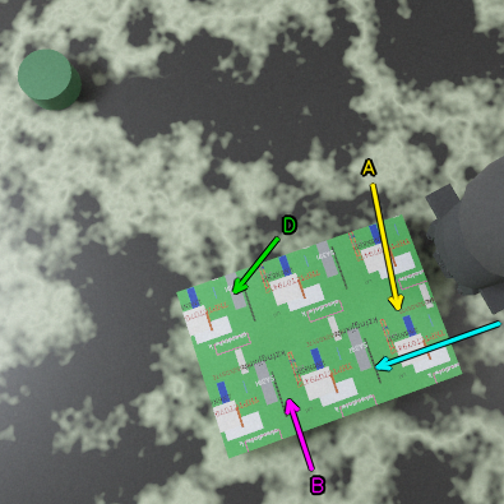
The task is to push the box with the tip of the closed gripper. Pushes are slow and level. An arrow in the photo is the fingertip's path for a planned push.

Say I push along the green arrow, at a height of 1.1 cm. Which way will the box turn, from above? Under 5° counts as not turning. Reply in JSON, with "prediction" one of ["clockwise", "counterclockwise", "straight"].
{"prediction": "counterclockwise"}
